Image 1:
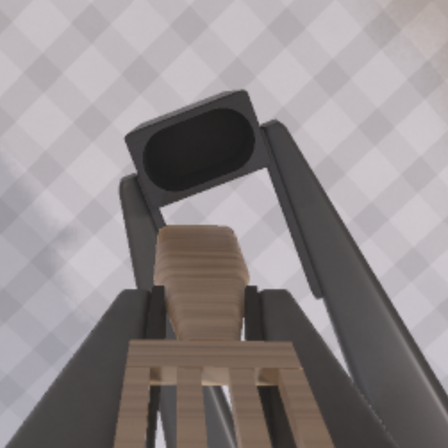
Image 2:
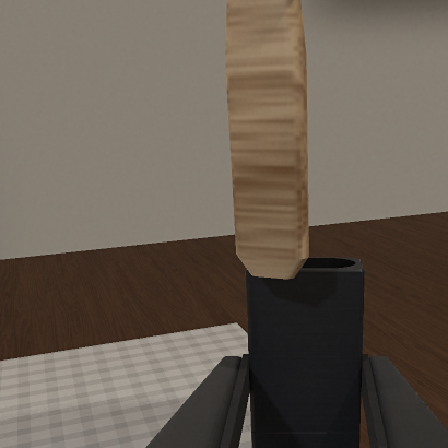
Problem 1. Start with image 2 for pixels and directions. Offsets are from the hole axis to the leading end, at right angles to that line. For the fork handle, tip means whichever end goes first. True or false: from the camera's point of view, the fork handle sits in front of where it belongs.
True
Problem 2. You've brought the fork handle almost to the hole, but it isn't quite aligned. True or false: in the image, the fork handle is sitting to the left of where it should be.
True
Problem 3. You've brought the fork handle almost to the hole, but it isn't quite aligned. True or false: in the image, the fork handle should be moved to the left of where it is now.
False
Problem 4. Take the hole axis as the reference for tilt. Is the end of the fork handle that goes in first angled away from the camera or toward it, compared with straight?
away
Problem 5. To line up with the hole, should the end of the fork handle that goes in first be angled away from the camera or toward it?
toward
